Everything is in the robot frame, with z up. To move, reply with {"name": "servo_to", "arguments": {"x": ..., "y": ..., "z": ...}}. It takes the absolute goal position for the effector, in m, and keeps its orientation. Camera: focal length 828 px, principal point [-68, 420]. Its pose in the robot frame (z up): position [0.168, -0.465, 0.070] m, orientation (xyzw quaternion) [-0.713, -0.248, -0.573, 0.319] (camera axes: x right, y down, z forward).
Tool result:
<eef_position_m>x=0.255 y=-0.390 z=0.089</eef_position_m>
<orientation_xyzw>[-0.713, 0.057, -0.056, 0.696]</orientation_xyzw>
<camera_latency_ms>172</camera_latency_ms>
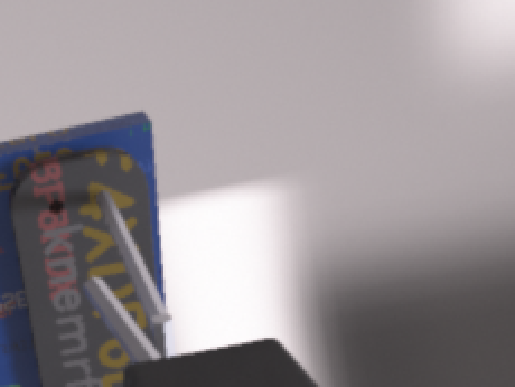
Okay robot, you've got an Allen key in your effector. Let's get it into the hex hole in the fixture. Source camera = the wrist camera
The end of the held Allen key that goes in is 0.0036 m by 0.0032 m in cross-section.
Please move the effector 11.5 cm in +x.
{"name": "servo_to", "arguments": {"x": 0.370, "y": -0.390, "z": 0.089}}
